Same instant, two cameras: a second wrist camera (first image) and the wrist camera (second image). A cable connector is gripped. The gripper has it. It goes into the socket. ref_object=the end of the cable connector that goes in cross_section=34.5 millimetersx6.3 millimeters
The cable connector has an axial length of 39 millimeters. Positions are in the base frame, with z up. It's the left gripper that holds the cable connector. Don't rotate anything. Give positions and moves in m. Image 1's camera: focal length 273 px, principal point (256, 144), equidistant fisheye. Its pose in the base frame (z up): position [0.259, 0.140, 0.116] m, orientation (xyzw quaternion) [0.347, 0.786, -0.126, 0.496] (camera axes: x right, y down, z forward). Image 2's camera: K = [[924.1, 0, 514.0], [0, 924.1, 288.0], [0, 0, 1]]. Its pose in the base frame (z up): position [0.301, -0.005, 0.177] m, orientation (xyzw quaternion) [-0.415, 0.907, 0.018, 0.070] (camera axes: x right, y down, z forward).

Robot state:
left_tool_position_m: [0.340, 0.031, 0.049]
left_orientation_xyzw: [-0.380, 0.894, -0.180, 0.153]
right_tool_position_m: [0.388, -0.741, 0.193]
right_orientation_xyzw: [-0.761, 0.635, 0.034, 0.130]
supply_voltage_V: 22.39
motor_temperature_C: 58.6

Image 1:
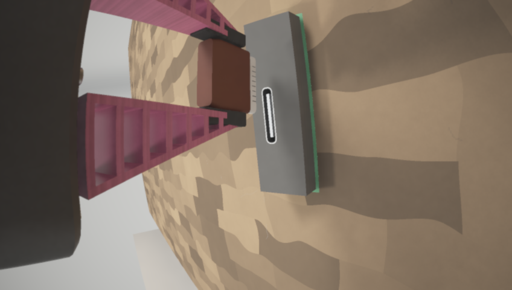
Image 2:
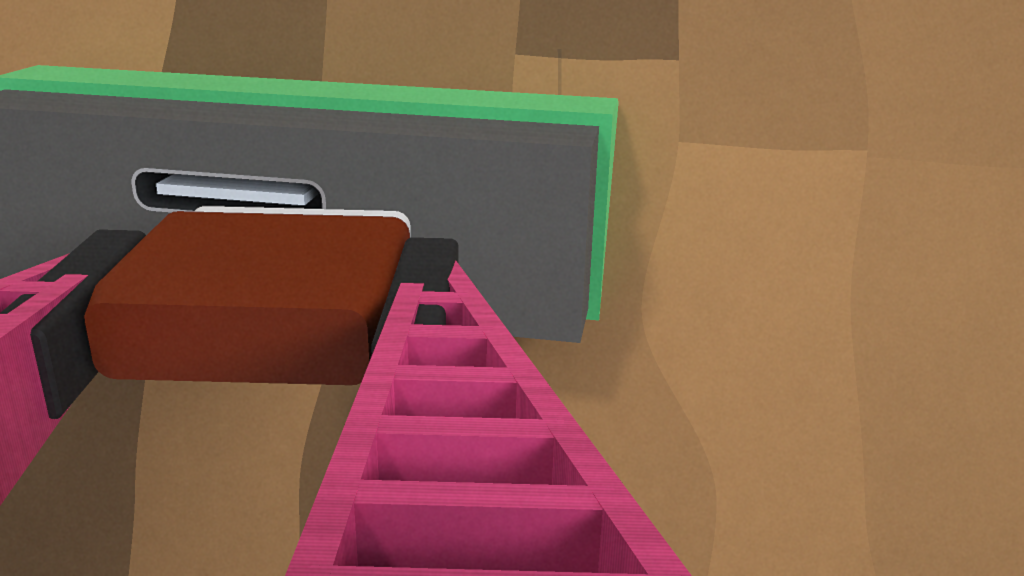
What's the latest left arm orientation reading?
[-0.380, 0.894, -0.180, 0.153]
